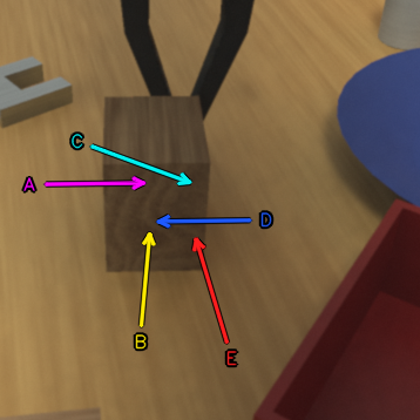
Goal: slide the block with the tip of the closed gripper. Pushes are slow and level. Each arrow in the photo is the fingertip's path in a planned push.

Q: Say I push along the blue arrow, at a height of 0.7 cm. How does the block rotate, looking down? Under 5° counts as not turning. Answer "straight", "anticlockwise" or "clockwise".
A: straight

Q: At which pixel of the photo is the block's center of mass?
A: (153, 182)
